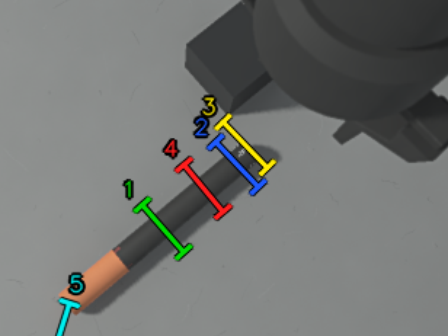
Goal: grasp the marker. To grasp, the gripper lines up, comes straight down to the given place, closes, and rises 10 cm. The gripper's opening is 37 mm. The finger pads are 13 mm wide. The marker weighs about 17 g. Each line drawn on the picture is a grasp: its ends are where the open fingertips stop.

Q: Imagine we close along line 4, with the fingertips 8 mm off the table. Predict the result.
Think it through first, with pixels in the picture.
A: Open fingertips: [184, 164] and [222, 211]
Way in: clear.
The fingers overlap it by 8 mm from their tips.
Width at the pads: 15 mm
Once gripped, the pads press on it head-on.
Weight: about 17 g
Center of mass: [158, 227], 36 mm horizontally from the middle of where it's gripped
The pads can hold that.
Answer: It's held firmly, and lifts cleanly.
